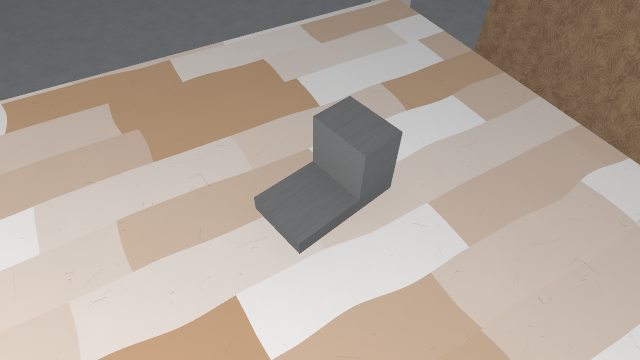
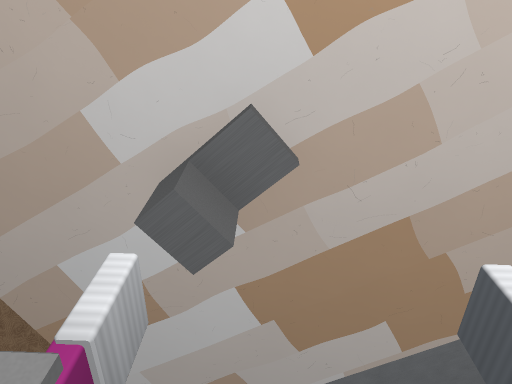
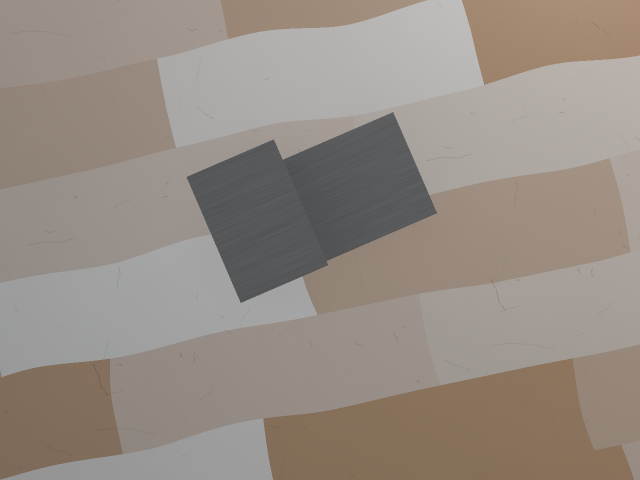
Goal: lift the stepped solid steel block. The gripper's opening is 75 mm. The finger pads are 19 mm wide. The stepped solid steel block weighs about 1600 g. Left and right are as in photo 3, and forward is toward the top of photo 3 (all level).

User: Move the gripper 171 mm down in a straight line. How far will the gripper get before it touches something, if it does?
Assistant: All the way
